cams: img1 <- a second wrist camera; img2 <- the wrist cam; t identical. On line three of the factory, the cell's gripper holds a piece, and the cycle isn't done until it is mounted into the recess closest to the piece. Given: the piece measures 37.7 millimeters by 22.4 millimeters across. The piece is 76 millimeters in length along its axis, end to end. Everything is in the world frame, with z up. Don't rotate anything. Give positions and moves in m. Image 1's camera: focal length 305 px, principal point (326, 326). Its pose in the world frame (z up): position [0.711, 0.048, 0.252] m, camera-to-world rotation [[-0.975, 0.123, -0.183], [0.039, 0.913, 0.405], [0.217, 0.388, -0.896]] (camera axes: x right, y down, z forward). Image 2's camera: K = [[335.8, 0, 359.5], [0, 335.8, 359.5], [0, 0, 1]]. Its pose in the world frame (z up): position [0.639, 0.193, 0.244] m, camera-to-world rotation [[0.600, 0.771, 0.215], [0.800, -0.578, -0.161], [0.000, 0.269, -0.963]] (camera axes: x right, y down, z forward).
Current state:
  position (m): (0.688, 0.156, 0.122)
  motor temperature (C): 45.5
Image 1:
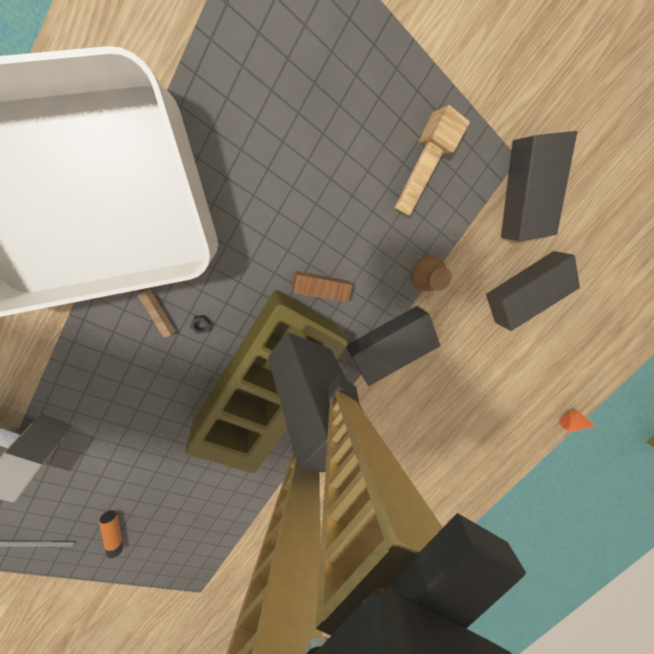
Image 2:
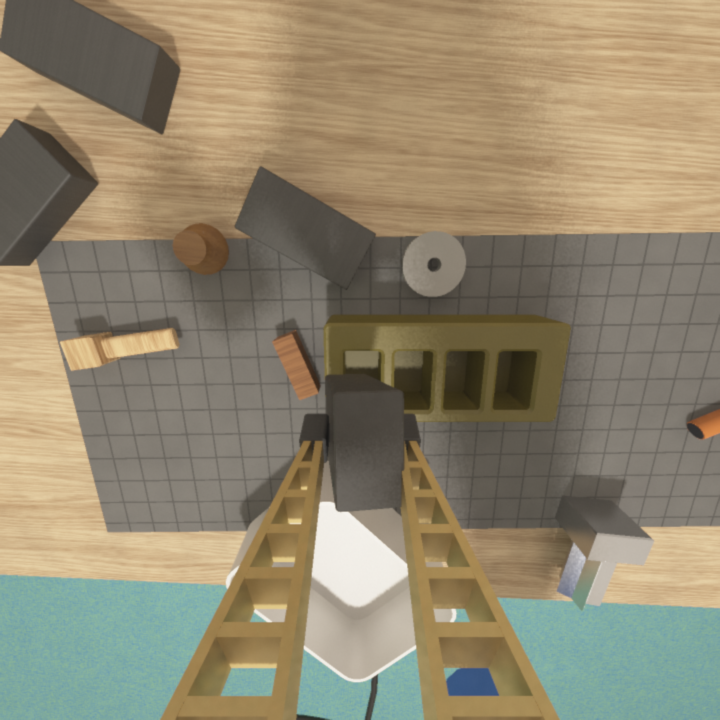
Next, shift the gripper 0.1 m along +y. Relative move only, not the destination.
(0.000, 0.100, 0.000)
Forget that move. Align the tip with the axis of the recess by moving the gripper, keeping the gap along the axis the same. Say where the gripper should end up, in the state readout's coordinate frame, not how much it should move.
(0.689, 0.166, 0.122)
